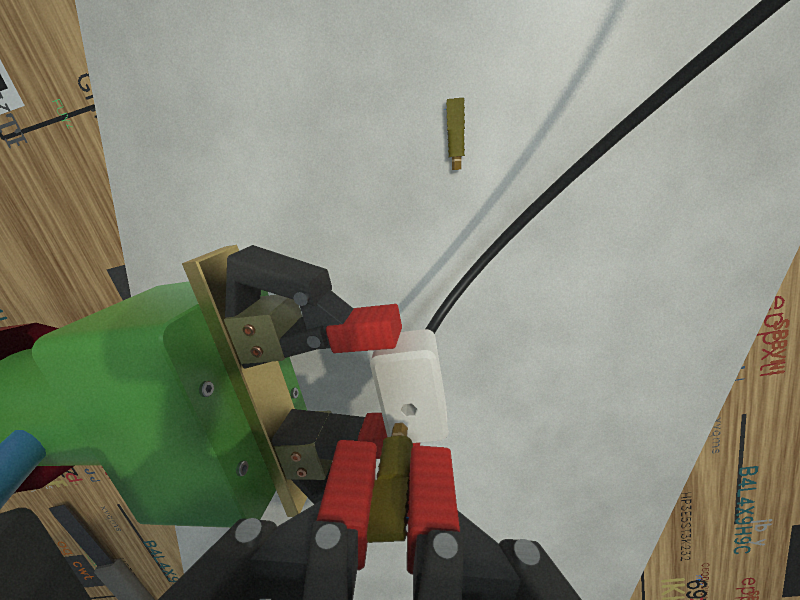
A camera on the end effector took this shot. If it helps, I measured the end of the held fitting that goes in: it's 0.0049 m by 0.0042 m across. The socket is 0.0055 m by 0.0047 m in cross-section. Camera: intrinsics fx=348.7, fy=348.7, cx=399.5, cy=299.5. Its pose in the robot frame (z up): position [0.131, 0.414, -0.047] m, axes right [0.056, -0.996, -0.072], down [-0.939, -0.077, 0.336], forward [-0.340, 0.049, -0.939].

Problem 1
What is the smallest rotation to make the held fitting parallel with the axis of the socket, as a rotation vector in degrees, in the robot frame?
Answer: [2, 1, 0]

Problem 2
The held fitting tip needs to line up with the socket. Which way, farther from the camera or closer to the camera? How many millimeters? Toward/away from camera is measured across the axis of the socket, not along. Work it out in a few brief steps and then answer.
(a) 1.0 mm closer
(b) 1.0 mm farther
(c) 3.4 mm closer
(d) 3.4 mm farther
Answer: Tip at x=400, y=428, socket at x=409, y=410
Gap along the axis ≈ 9.6 mm
Pushed straight in, it lands at x=402, y=407
Its miss has a component of 2.5 px closer to the camera
Scale that way ≈ 2.48 px/mm
Offset = 2.5 / 2.48 = 1.0 mm
Answer: b

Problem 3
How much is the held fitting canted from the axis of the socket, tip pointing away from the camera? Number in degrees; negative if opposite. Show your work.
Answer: Tip at x=400, y=428
30 mm back along its center line: x=386, y=525
If it were straight, that would be at x=390, y=524
The difference has a component of 1.4 px farther from the camera
At about 3.08 px/mm, that's 1.4 / 3.08 = 0.5 mm
Its tail end leans asin(0.5 / 30) = 1° that way, so its tip points closer to the camera
Answer: -1

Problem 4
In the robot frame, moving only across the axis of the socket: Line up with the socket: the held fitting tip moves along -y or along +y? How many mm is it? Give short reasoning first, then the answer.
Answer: Move right ≈ 2.3 mm, along [-0.01, -1.00, 0.00]
Move farther from the camera ≈ 1.0 mm, along [-1.00, 0.01, -0.04]
y: 2.3 × -1.0 + 1.0 × 0.01 = -2.3 mm
Answer: -y, 2.3 mm

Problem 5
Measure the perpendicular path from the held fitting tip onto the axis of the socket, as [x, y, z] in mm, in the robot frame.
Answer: [-1.0, -2.3, 0.0]

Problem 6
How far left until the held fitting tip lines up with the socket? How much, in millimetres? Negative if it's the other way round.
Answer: -2.3

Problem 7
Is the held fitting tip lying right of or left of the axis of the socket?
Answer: left

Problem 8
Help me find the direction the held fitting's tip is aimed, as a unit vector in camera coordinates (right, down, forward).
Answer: [0.10, -0.38, 0.92]

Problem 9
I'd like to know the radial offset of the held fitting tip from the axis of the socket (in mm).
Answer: 2.5 mm
